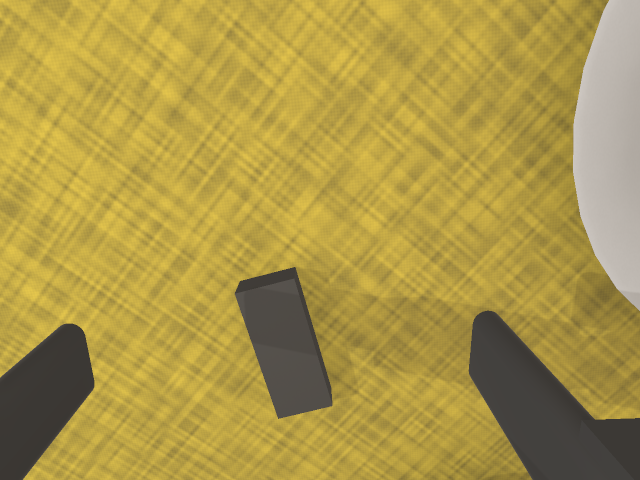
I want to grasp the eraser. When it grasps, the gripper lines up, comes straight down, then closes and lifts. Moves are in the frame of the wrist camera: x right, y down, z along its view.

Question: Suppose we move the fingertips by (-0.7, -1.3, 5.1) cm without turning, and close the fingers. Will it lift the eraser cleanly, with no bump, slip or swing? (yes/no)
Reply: yes
